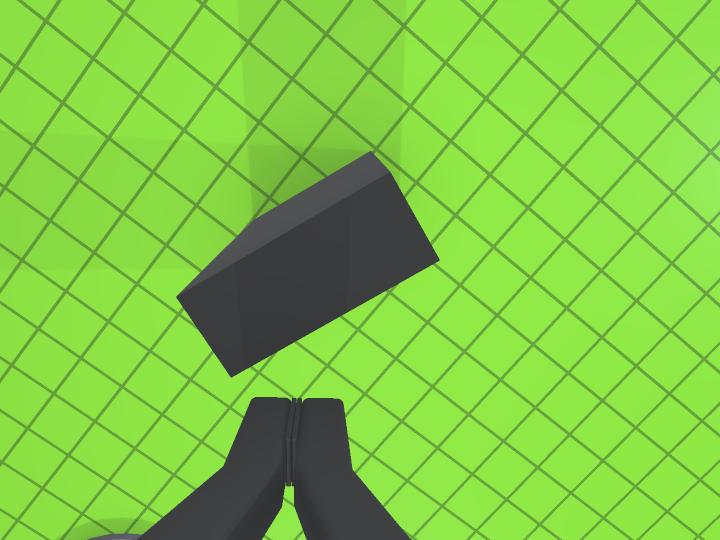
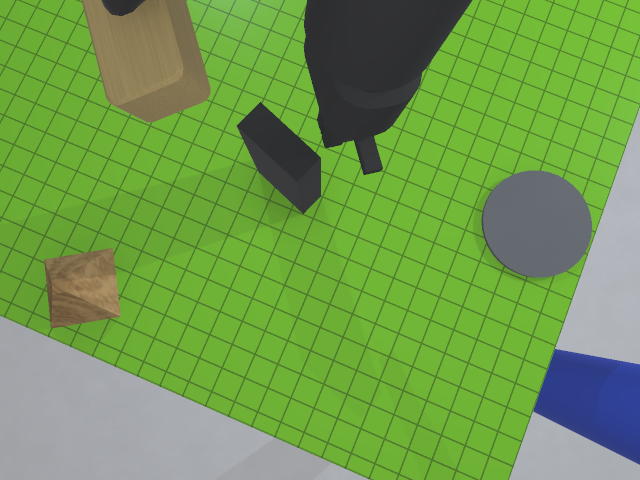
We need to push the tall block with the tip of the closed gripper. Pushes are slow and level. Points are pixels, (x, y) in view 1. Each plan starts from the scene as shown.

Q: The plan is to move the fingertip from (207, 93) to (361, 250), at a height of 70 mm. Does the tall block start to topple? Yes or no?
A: Yes

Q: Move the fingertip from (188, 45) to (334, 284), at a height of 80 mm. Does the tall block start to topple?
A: Yes
